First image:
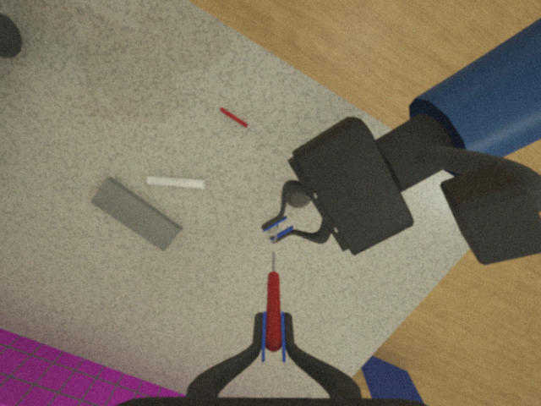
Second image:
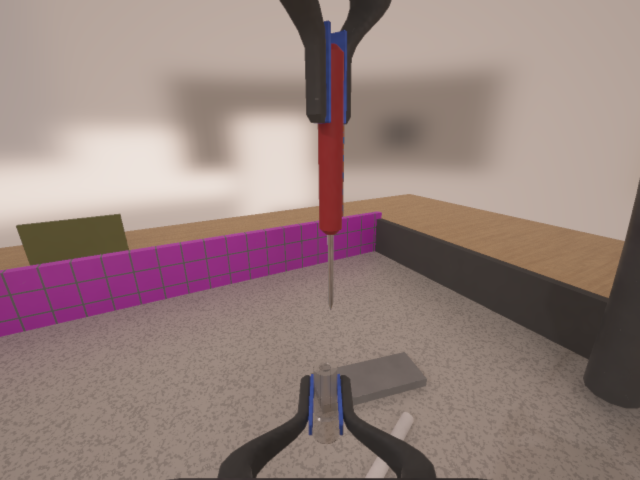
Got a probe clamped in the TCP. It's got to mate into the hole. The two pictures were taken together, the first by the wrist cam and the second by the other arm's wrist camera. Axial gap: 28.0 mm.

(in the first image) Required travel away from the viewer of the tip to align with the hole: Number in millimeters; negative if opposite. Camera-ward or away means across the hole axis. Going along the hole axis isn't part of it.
+3.5
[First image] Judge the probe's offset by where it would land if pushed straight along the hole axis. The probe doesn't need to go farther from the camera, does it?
Yes, it does.
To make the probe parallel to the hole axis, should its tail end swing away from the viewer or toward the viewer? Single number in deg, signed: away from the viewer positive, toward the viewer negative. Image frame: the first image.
0
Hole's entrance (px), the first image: (271, 237)
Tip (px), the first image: (273, 251)
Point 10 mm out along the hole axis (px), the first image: (271, 243)
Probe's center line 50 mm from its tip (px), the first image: (273, 297)
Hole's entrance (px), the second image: (325, 366)
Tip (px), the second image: (330, 310)
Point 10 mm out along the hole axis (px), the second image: (325, 346)
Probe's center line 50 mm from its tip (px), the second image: (330, 168)
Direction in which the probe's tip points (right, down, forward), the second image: [0.01, 0.95, 0.32]
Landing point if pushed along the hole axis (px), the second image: (330, 372)
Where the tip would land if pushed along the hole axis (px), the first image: (273, 234)
